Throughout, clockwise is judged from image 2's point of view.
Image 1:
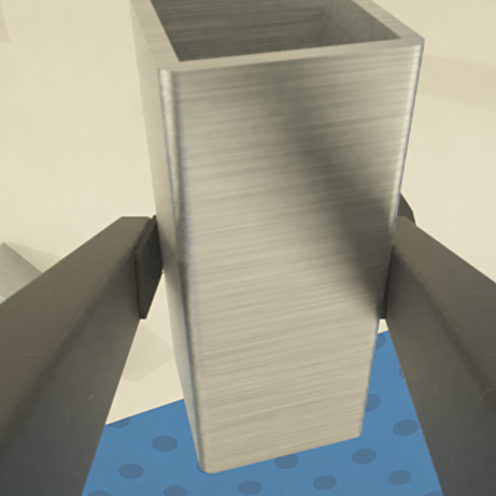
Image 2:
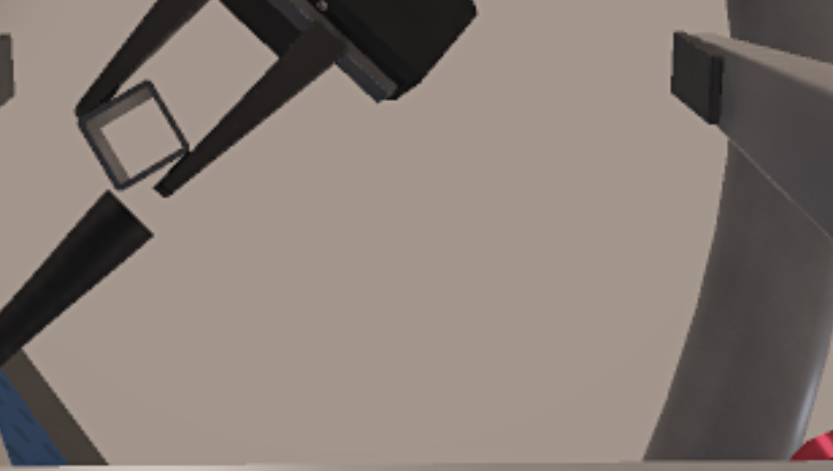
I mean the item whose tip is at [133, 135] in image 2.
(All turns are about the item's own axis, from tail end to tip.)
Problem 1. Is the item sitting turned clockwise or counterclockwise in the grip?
clockwise

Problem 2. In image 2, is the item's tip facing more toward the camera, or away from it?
toward
